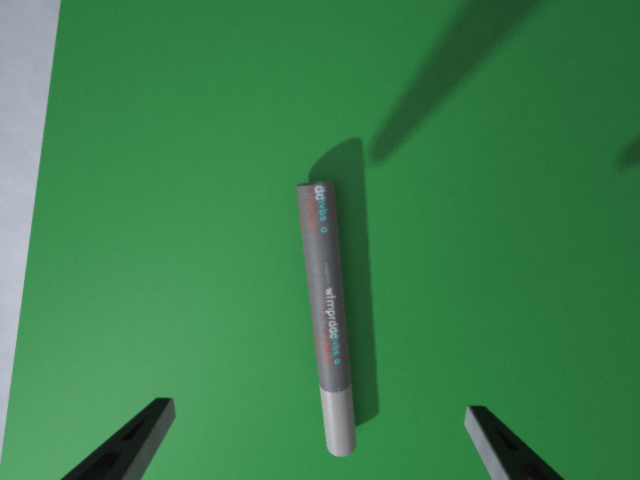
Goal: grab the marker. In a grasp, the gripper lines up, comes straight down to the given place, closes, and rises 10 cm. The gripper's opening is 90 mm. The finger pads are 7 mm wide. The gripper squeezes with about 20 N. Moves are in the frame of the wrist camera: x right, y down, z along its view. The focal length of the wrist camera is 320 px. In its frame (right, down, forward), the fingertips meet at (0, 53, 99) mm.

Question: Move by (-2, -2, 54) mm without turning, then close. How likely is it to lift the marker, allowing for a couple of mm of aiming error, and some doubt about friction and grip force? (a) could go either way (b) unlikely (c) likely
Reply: a

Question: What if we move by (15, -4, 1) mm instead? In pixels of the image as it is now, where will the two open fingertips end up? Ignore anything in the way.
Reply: (222, 394) and (511, 401)

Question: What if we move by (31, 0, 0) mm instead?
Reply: (274, 407) and (566, 414)

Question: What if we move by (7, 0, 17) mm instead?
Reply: (213, 383) and (462, 389)

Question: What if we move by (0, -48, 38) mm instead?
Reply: (214, 249) and (425, 253)
